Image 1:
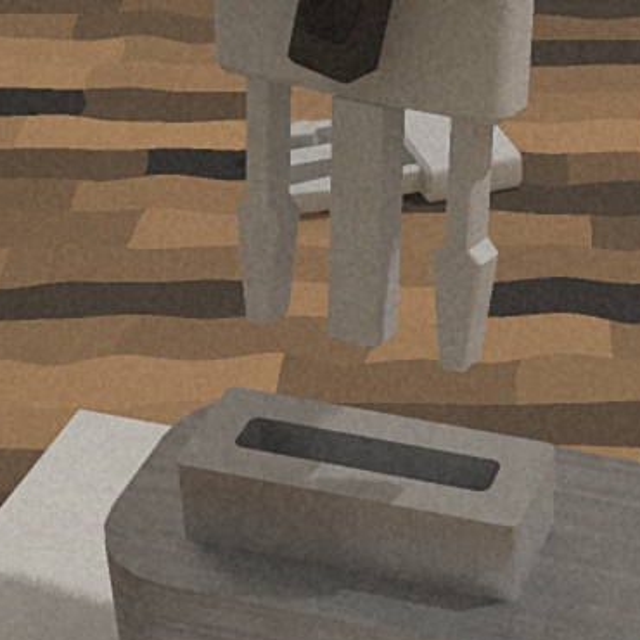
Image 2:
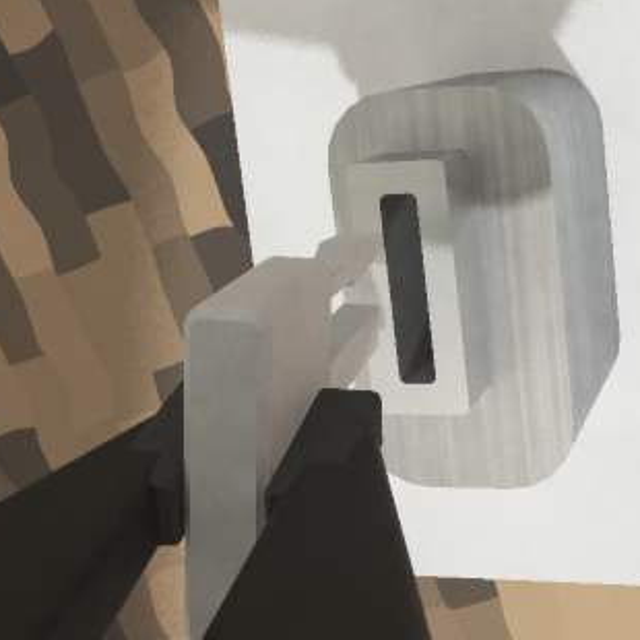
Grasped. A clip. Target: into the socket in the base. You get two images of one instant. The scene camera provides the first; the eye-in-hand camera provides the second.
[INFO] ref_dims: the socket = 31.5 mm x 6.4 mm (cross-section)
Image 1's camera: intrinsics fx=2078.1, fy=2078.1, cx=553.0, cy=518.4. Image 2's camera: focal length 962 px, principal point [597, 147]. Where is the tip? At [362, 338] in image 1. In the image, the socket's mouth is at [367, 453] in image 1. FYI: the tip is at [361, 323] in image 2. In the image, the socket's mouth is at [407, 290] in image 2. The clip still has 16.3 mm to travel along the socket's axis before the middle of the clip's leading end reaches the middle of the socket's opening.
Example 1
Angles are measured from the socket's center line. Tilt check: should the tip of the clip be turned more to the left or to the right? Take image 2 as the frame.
right

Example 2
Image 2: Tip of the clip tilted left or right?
Left

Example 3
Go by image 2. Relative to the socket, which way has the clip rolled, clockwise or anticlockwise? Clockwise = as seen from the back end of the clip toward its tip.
clockwise

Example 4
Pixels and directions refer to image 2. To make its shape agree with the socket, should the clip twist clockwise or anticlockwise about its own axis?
anticlockwise

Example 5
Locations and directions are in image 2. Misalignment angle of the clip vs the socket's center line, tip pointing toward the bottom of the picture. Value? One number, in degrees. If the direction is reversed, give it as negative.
1

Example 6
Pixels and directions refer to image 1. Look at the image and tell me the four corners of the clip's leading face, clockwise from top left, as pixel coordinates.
[244, 320], [267, 305], [482, 356], [462, 372]

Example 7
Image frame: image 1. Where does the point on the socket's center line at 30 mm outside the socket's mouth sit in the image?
[357, 231]

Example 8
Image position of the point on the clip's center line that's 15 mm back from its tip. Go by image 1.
[365, 211]

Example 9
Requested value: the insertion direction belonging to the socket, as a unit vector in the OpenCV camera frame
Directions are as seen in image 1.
[-0.02, 0.79, 0.62]

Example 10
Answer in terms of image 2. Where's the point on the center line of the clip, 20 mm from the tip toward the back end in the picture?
[319, 374]

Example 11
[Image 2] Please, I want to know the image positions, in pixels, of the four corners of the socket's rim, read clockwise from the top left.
[378, 194], [416, 192], [436, 384], [400, 384]

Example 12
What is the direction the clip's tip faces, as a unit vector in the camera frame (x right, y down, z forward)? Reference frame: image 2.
[0.02, -0.13, 0.99]

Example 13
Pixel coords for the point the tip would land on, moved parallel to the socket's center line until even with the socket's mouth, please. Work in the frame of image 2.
[406, 291]

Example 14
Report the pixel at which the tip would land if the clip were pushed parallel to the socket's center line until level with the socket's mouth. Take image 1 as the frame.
[367, 454]

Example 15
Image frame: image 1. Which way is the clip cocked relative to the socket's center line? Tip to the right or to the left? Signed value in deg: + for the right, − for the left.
-4
